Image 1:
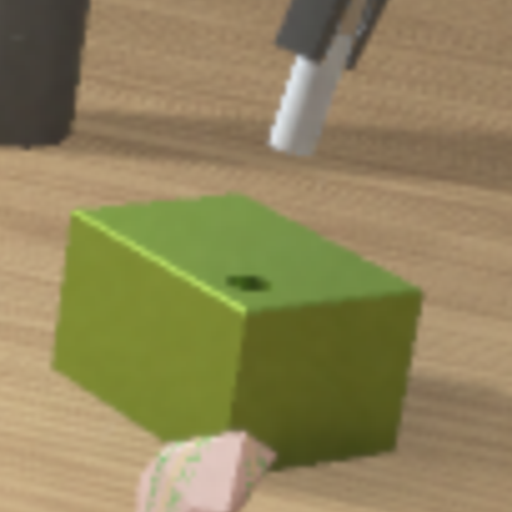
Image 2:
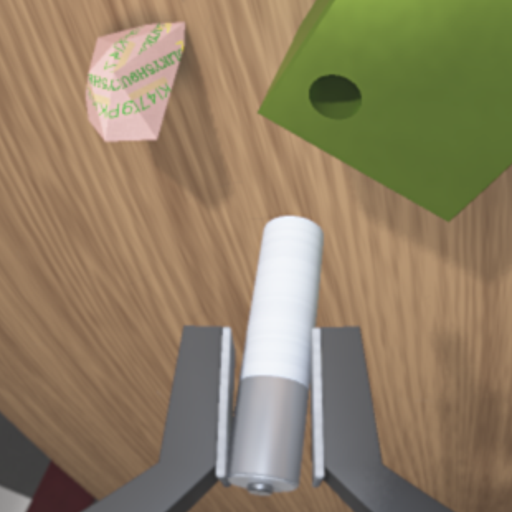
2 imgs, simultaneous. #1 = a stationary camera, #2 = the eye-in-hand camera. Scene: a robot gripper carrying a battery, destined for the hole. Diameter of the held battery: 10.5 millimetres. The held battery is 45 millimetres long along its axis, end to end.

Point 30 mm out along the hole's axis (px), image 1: (268, 161)
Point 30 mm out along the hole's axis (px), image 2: (302, 195)
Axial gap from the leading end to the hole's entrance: 34.3 mm
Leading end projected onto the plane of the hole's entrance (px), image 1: (268, 289)
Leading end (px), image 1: (290, 149)
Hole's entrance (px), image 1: (249, 283)
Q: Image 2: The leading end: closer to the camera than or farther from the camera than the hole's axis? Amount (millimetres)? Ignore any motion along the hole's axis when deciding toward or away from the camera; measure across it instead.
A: Farther, 5.1 mm
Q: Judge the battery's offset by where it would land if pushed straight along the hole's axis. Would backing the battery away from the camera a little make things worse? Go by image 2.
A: Yes
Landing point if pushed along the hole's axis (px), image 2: (332, 116)
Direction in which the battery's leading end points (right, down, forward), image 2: [0.11, -0.68, 0.72]
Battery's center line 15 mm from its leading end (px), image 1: (312, 86)
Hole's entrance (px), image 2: (335, 97)
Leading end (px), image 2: (294, 232)
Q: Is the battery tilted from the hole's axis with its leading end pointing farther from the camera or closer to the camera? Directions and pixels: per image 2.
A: Closer
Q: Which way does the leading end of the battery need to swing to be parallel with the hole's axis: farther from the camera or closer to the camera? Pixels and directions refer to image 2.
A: Farther
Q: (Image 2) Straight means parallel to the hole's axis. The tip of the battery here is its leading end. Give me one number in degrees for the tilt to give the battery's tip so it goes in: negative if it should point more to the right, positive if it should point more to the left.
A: -9°
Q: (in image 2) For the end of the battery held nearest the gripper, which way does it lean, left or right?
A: right
